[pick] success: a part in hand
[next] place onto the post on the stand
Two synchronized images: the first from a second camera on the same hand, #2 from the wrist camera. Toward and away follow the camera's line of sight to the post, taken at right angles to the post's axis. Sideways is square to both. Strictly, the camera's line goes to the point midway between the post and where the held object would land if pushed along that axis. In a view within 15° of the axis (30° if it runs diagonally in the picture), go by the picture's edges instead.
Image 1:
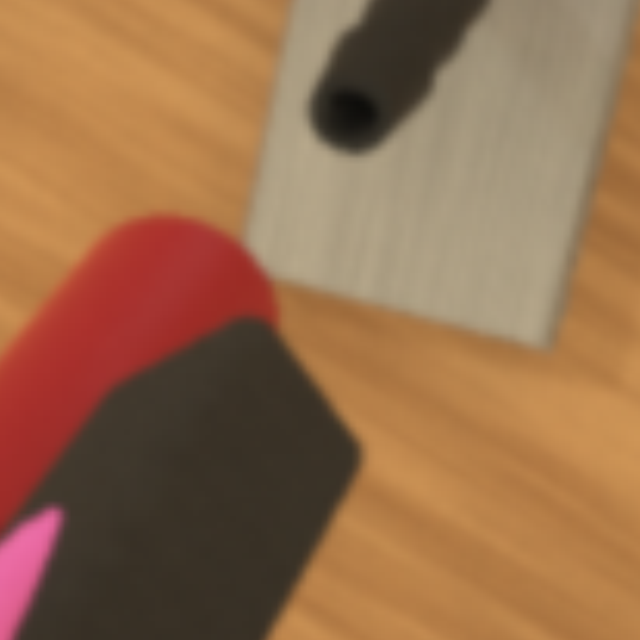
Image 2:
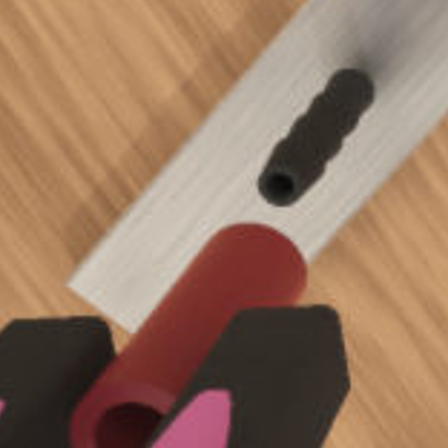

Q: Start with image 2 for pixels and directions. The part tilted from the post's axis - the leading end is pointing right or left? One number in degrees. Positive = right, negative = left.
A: 0

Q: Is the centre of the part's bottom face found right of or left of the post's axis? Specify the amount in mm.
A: Right, 3 mm

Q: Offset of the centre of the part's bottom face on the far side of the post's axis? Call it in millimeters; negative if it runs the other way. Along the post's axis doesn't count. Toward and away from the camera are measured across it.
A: -3

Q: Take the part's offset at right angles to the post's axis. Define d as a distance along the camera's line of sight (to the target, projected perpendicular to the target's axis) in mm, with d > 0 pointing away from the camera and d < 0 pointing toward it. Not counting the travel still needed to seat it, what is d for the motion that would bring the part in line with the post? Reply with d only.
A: 3
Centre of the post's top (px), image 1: (350, 114)
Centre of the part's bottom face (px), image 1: (177, 306)
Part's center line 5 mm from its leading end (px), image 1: (142, 353)
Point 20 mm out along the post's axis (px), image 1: (238, 271)
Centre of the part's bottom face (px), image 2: (254, 269)
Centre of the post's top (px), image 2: (279, 186)
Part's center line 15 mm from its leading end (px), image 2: (197, 352)
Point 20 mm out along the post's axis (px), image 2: (214, 273)
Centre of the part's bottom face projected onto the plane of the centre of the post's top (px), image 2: (314, 183)
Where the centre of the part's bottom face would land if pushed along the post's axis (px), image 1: (295, 147)

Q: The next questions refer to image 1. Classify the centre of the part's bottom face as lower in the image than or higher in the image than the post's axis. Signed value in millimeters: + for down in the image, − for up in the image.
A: 2

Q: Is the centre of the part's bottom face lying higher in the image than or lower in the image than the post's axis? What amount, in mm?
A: Lower, 2 mm
